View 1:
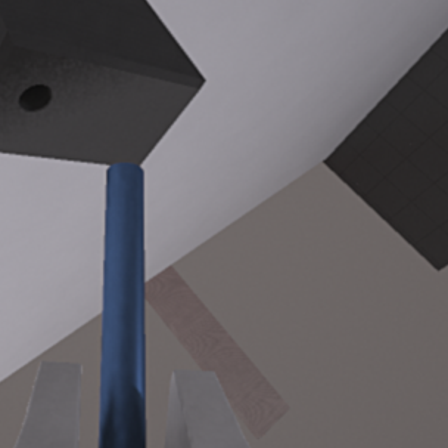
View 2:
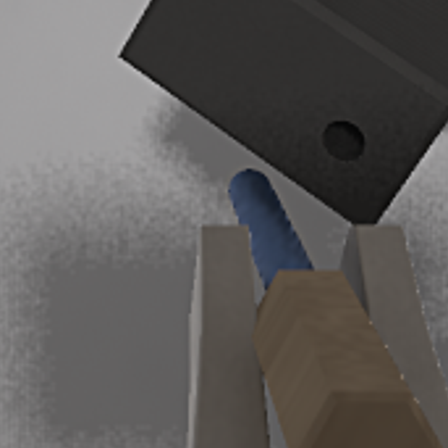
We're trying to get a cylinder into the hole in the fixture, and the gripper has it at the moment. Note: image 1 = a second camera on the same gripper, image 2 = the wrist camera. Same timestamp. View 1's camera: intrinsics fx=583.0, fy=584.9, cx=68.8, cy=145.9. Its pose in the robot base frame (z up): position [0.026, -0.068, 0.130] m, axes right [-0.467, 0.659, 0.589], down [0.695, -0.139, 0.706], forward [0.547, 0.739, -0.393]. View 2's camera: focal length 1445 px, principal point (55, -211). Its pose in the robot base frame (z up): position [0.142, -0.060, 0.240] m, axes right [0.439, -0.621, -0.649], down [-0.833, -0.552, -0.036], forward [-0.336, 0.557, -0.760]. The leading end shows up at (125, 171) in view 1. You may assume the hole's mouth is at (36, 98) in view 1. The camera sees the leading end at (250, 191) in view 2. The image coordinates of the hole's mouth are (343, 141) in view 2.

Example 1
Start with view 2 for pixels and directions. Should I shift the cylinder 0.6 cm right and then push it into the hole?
Not yet. Swing the cylinder's rear end 22° left and 10° toward the bottom of the picture, pivoting on its leading end. Then make that move, and guide it straight in.
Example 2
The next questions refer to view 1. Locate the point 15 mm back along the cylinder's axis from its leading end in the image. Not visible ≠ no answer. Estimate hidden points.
(123, 292)
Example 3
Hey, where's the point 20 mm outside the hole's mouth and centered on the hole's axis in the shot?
(87, 212)
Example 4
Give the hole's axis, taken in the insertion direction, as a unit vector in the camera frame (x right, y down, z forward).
[-0.33, -0.71, 0.62]
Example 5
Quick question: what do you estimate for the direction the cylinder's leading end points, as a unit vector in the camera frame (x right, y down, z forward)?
[0.06, -0.86, 0.51]
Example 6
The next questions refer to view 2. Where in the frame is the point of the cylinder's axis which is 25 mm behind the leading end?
(283, 264)
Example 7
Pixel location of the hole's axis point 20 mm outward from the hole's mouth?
(300, 214)
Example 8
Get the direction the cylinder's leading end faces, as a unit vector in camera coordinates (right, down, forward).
[0.02, 0.02, 1.00]
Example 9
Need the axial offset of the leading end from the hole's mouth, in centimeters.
1.6
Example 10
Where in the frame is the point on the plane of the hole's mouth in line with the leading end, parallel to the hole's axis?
(288, 135)
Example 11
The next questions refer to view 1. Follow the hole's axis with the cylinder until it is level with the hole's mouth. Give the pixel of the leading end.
(79, 86)
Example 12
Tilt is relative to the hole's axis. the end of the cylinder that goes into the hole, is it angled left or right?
right
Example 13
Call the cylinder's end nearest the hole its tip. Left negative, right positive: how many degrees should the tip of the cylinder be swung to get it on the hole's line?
-25°
